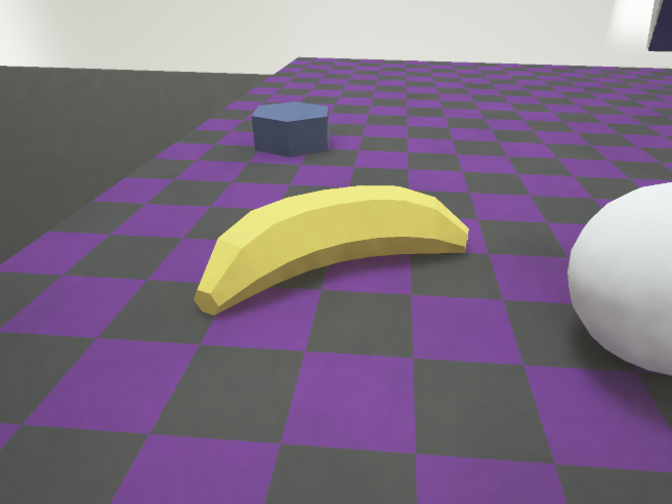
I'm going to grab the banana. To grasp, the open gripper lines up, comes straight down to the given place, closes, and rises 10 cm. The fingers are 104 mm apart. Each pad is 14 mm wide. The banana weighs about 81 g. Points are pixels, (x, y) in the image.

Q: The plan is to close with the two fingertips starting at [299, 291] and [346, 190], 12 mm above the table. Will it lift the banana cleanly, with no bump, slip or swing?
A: Yes
